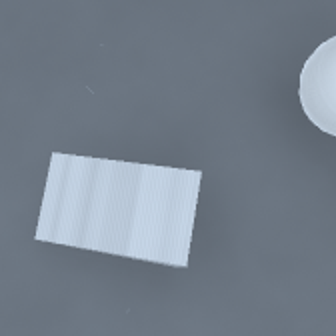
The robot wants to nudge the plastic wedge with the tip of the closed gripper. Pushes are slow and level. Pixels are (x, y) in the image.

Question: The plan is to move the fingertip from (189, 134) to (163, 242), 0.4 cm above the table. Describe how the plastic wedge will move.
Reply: It slides, and turns clockwise by about 40° (seen from above).
